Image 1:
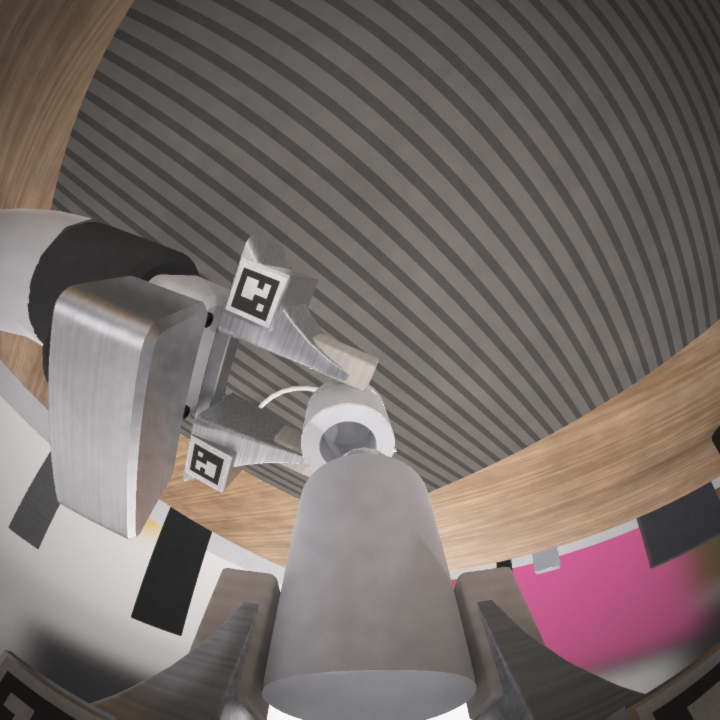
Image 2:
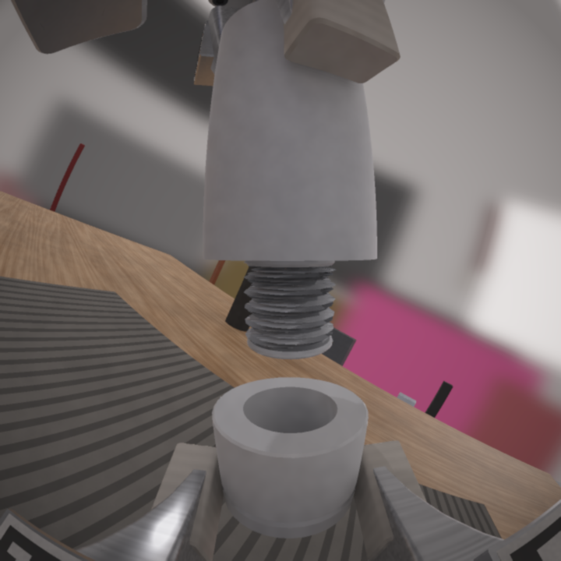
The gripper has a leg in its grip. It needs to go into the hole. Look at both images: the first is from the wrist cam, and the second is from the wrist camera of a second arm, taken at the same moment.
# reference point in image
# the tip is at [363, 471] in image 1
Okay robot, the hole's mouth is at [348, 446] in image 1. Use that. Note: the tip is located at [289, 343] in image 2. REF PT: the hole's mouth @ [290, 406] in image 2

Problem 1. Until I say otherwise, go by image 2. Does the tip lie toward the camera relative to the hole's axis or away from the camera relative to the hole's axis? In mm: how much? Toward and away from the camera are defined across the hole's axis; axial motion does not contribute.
4.0 mm away
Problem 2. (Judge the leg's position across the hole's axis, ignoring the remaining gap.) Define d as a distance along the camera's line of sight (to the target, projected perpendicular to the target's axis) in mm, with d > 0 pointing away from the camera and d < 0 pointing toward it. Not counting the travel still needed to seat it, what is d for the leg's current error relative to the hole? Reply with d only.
4.0
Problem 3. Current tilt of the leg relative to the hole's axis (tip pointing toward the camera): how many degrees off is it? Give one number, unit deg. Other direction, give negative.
-4
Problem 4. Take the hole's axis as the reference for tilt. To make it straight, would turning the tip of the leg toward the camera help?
Yes
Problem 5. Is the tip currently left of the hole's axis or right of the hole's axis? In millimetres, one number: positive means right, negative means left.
-0.2
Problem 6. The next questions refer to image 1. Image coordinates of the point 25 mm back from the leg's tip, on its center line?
[365, 535]
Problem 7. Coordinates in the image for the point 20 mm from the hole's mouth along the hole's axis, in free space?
[351, 488]
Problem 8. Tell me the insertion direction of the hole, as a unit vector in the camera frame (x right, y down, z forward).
[-0.07, -0.27, 0.96]
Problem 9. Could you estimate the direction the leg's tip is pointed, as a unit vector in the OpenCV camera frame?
[0.00, -0.24, 0.97]
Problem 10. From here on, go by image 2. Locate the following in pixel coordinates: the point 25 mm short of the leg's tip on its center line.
[289, 202]
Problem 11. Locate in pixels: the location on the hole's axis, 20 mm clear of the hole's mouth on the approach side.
[291, 296]
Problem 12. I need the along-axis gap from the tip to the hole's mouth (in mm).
11.0
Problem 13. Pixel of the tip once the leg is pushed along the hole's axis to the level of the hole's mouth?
[289, 396]
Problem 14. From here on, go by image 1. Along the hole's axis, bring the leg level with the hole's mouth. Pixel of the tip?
[360, 450]
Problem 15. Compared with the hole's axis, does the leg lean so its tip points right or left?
Right
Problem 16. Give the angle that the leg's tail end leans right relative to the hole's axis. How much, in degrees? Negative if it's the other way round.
-4
